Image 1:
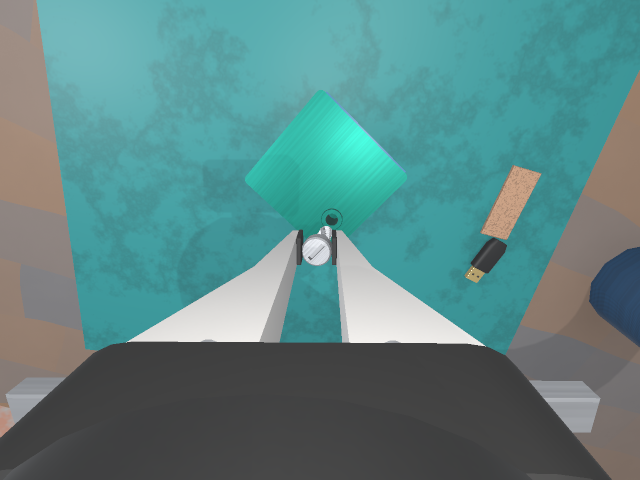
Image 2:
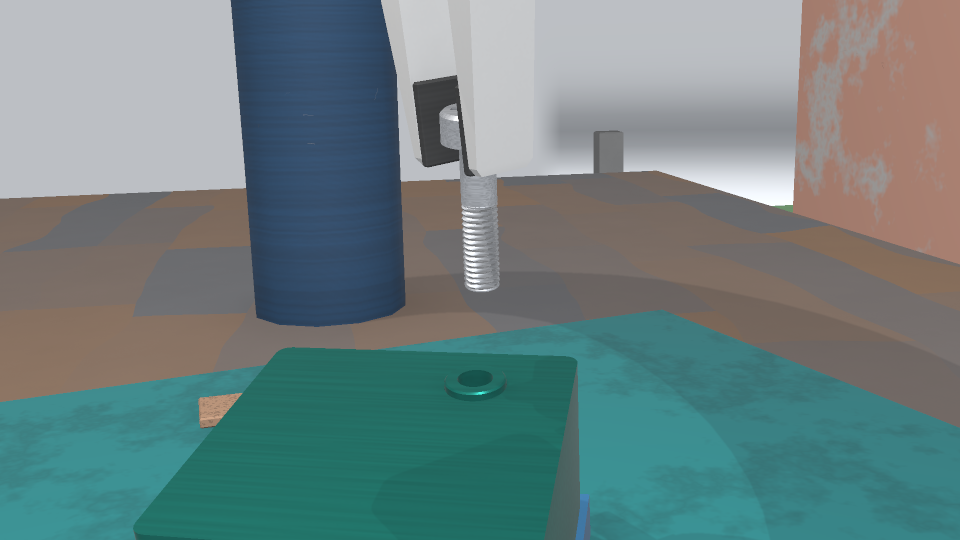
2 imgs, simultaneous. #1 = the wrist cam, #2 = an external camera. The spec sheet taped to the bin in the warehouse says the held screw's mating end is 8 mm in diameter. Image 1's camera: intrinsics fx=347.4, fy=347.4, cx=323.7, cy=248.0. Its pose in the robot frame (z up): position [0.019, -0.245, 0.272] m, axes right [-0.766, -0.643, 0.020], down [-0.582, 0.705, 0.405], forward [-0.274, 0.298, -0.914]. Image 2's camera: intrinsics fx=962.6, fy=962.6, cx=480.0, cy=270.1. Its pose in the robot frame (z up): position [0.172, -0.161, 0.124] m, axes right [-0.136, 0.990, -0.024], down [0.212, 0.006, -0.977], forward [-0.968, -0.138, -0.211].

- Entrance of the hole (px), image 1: (331, 219)
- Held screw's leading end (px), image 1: (326, 231)
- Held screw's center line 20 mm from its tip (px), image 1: (321, 241)
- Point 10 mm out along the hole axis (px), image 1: (330, 223)
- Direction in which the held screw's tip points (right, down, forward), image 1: [0.13, -0.30, 0.94]
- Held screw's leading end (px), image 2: (482, 285)
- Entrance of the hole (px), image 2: (475, 378)
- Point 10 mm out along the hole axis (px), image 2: (472, 339)
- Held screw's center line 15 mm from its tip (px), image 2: (479, 222)
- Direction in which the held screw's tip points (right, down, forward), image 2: [0.03, 0.92, 0.39]
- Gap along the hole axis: 22.9 mm
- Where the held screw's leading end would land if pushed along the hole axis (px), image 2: (487, 377)
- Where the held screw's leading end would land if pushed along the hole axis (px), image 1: (329, 223)

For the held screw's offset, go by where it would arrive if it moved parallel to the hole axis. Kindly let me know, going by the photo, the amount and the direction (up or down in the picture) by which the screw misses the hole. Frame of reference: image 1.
Down, 2.5 mm

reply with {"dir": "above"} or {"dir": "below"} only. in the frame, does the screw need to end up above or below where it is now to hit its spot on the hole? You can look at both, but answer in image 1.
{"dir": "above"}
